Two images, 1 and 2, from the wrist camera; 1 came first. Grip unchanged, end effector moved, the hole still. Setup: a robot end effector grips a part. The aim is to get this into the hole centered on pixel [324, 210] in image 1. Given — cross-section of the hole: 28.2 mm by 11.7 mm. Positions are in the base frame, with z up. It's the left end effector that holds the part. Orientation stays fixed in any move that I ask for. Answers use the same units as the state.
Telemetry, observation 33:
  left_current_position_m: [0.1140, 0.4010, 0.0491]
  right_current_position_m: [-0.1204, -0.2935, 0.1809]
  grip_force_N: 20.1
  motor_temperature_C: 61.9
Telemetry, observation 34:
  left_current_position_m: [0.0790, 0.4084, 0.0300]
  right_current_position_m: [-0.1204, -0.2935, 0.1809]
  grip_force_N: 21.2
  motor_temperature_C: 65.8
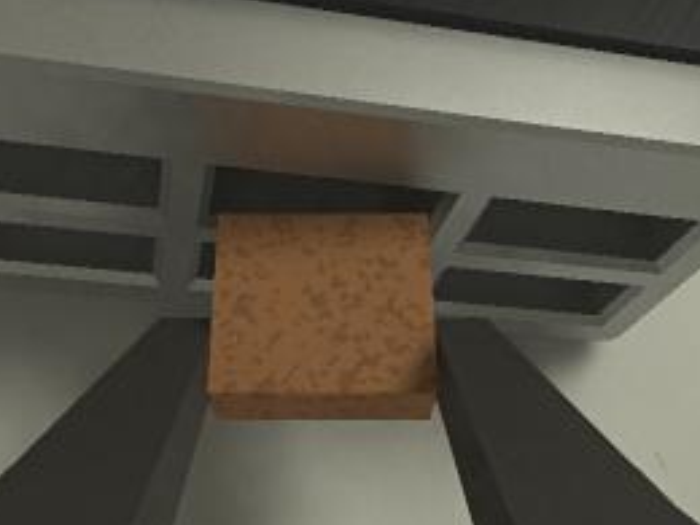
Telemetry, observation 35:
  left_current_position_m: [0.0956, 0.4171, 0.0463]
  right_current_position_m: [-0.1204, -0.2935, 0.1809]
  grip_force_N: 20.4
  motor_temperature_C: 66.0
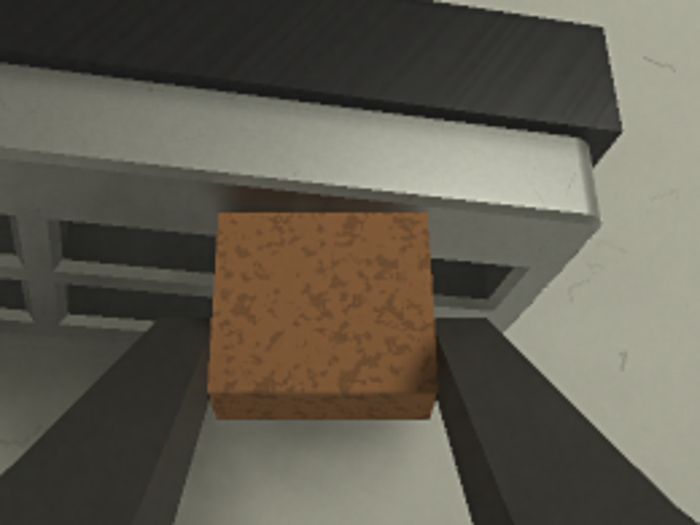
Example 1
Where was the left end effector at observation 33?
[0.1140, 0.4010, 0.0491]

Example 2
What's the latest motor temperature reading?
66.0 C
